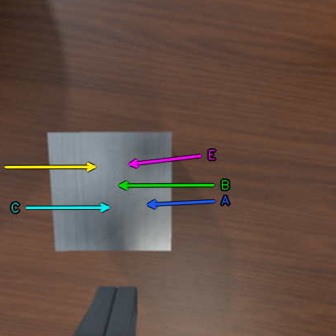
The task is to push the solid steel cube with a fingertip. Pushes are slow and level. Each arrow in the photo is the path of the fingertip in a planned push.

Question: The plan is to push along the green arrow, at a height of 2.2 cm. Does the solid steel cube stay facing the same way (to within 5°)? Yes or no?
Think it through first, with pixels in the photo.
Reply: The push goes from [213, 185] to [120, 185].
In the photo, it goes mostly left.
The center of mass is at [119, 185].
The push's line passes through the center of mass.
Pushing left, through the center of mass, slides it with almost no turn.
Answer: Yes
